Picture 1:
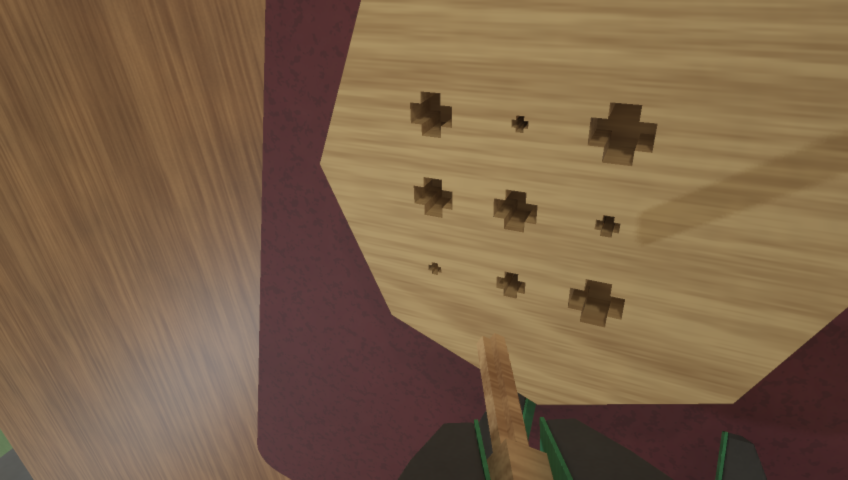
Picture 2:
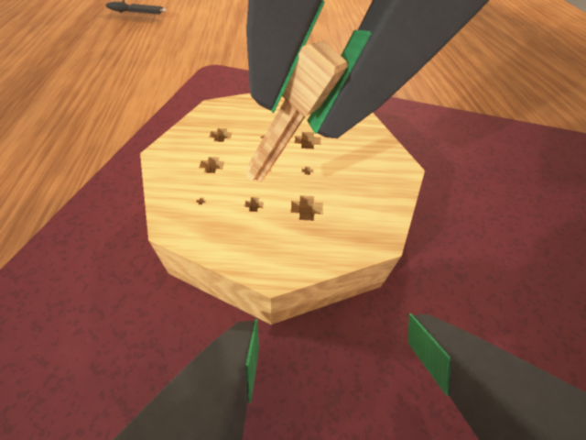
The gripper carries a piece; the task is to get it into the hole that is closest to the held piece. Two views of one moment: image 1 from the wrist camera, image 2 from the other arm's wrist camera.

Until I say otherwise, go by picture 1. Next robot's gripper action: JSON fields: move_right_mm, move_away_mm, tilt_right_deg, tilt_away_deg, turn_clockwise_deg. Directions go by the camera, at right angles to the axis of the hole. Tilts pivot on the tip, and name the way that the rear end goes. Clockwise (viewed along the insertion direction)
{"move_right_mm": -2.9, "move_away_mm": -3.0, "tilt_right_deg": -24, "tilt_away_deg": 9, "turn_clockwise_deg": -30}
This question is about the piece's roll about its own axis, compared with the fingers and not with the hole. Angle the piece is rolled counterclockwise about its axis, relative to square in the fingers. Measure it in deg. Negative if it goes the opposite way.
-30
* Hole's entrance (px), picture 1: [510, 285]
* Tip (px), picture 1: [491, 344]
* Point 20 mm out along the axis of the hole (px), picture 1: [487, 327]
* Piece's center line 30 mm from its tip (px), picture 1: [510, 443]
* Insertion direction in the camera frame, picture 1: [0.41, -0.46, 0.78]
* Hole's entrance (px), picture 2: [254, 204]
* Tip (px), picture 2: [254, 174]
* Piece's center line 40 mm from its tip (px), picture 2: [311, 82]
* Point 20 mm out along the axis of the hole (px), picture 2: [251, 170]
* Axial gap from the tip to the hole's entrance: 21.5 mm
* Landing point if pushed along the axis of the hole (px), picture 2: [257, 211]
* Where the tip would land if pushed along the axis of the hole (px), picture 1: [516, 297]
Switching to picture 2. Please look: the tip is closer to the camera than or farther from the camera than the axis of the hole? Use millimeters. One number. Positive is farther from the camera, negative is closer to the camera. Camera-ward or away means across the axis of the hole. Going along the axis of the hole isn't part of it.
-4.1
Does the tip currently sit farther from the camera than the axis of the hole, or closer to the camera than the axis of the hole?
Closer
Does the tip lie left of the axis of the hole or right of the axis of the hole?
Right
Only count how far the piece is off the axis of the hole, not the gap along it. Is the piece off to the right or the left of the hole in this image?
The right
